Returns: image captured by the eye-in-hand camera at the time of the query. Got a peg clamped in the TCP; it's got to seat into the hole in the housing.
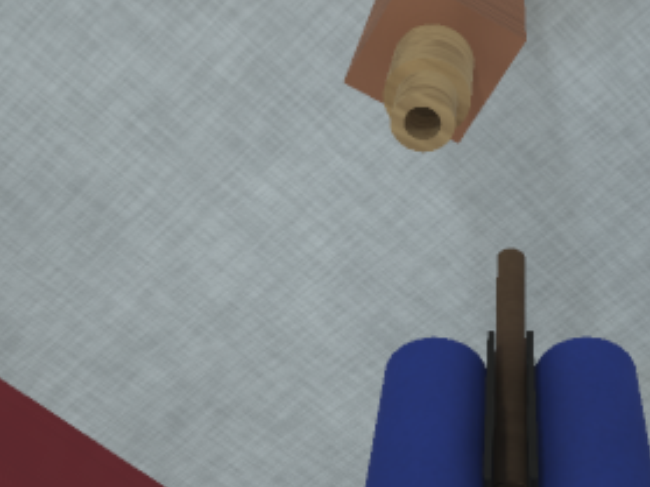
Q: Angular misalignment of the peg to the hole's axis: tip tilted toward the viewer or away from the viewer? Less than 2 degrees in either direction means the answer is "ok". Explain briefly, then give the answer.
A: If it were straight, the peg would be seen about 35° from end-on
It's seen about 51° from end-on
Its back end leans 51 - 35 = 16° away from the viewer, so its tip points toward the viewer
=> Toward

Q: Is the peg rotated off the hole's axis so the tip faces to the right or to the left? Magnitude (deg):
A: Left, 1 degree

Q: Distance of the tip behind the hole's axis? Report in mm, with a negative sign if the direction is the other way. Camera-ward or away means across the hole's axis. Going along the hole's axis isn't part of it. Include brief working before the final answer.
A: Tip at [511, 256], hole at [422, 123]
Gap along the axis ≈ 10.9 mm
Pushed straight in, it lands at [510, 215]
Its miss has a component of 85.0 px away from the viewer
Scale that way ≈ 5.75 px/mm
Offset = 85.0 / 5.75 = 14.8 mm
=> +14.8
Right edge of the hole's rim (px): [441, 124]
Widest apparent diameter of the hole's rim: 37 px
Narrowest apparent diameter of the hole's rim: 33 px
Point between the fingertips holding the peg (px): [510, 386]
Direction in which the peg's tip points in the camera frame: [0.00, -0.68, 0.73]
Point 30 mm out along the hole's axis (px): [401, 237]
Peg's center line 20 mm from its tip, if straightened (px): [511, 348]
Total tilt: 16 degrees
